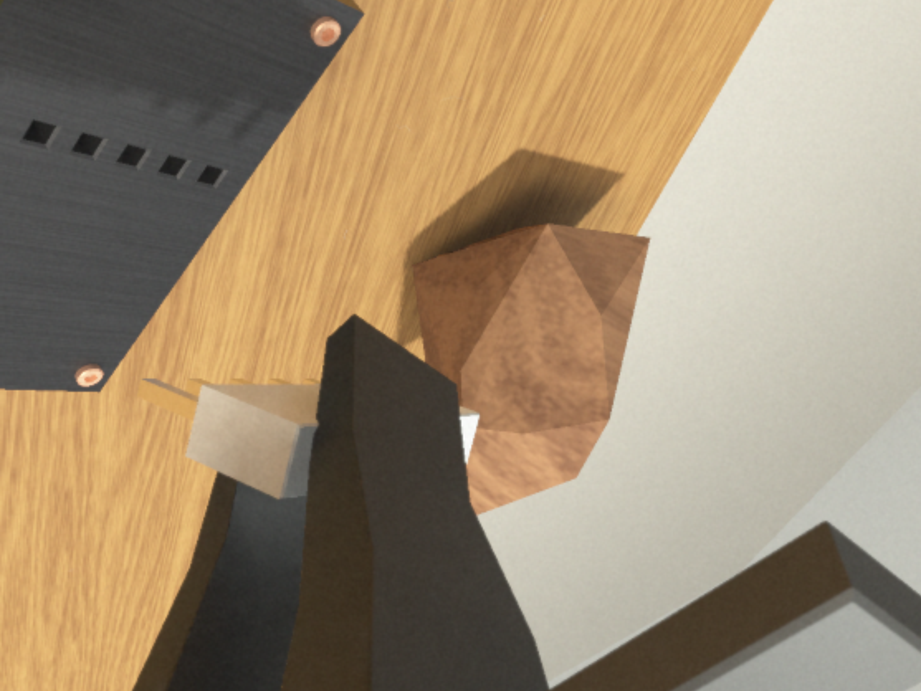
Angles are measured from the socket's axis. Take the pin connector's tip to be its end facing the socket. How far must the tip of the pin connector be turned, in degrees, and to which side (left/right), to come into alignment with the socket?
27.5 degrees, right

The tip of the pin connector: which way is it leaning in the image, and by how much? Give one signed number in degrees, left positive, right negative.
27.5°

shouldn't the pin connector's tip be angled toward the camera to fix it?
yes

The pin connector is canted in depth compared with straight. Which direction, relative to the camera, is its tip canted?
Away from the camera

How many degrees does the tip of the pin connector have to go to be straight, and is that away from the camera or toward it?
15.1°, toward the camera

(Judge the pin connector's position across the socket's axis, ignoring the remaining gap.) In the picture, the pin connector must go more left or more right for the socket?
More right
